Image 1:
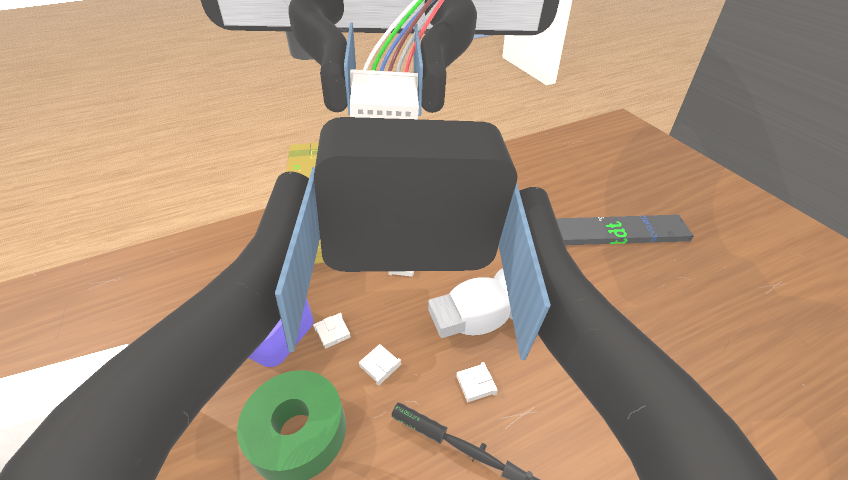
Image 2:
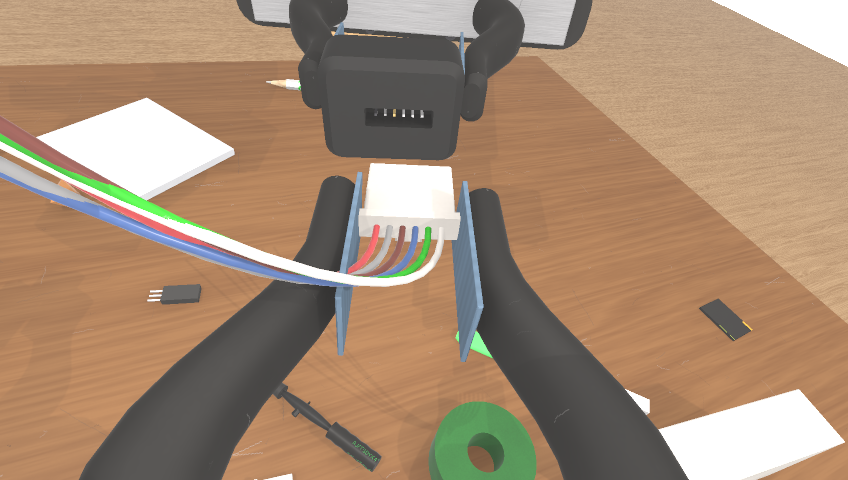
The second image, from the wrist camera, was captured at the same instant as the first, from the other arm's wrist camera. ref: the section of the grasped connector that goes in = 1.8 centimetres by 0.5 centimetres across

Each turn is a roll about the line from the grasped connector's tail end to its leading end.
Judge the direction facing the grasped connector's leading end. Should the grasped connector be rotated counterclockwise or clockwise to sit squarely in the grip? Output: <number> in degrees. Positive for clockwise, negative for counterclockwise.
-3

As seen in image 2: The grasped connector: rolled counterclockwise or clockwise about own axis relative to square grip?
counterclockwise
